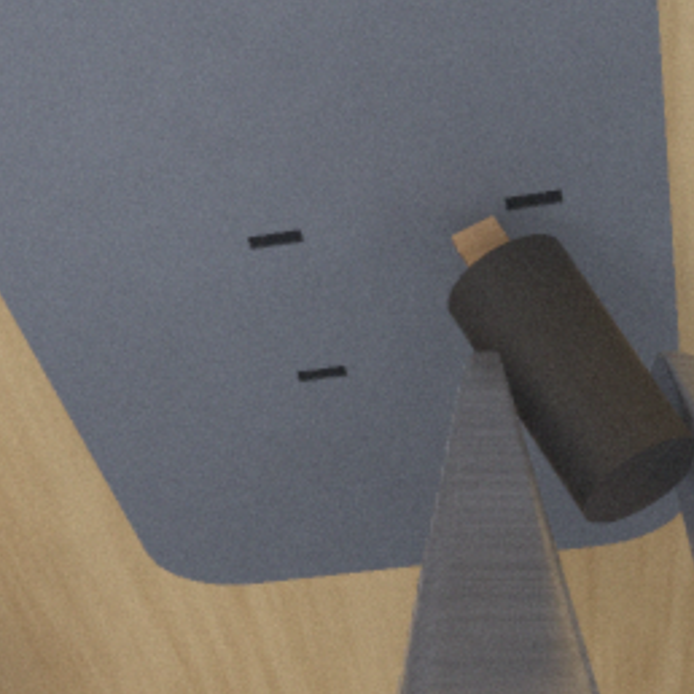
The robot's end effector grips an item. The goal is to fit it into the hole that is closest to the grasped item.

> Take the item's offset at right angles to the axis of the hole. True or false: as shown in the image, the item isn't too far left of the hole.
False
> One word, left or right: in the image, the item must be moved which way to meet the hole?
right
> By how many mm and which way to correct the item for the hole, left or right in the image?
7.6 mm right
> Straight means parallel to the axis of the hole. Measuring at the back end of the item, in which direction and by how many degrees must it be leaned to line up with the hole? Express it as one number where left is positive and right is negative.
+20°
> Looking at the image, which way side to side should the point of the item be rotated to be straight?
Right
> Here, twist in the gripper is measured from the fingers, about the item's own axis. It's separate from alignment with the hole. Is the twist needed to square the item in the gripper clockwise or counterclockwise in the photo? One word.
clockwise
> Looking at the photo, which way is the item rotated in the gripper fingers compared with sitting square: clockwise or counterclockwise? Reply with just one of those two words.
counterclockwise
